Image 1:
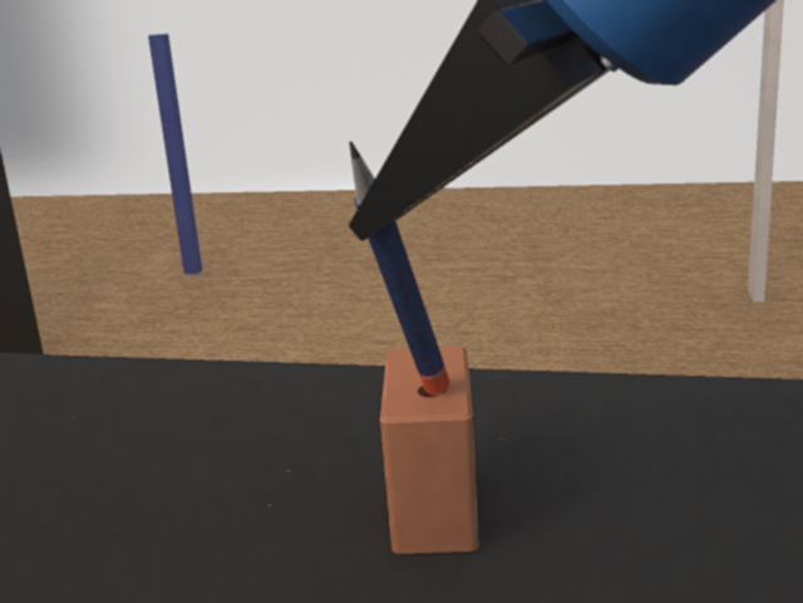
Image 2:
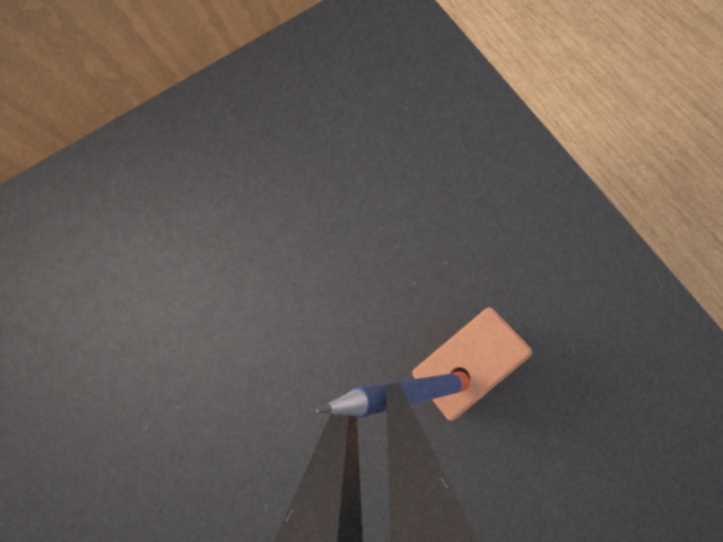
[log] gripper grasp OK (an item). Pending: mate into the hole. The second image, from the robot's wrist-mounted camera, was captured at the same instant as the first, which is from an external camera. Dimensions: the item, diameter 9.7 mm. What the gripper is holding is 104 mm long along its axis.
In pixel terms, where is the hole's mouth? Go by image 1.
(431, 390)

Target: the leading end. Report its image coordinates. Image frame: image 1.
(437, 385)

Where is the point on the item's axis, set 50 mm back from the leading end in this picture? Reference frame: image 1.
(401, 284)

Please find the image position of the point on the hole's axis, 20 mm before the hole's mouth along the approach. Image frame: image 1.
(428, 339)

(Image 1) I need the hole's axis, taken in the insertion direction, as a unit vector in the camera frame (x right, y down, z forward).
[0.07, 0.92, 0.38]

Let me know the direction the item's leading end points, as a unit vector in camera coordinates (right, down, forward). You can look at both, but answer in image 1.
[0.26, 0.71, 0.66]

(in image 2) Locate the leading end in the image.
(461, 381)

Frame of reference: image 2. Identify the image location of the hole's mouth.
(459, 377)

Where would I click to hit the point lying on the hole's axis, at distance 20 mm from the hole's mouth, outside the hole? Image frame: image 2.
(458, 377)

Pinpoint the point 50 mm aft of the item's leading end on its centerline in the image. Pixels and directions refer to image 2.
(410, 391)

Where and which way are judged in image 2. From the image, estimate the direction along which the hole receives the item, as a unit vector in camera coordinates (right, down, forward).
[0.26, 0.25, 0.93]

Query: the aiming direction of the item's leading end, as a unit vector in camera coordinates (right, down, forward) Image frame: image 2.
[0.61, 0.14, 0.78]

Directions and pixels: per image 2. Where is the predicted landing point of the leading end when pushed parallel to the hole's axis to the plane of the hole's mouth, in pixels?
(461, 381)

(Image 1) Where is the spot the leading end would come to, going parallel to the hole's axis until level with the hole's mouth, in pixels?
(437, 391)

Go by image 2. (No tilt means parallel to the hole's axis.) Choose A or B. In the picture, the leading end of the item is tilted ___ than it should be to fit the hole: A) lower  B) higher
B

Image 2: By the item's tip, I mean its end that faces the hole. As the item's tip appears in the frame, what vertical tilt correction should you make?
Tip tilted down

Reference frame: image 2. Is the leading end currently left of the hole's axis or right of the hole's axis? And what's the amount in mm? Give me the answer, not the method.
Right, 0.7 mm

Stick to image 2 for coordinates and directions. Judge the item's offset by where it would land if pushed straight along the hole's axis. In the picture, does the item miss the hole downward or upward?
It misses downward in the picture.

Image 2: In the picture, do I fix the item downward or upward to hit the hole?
Fix it upward in the picture.

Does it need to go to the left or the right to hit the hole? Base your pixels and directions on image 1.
left

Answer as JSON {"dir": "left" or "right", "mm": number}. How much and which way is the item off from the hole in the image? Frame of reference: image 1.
{"dir": "right", "mm": 2.1}
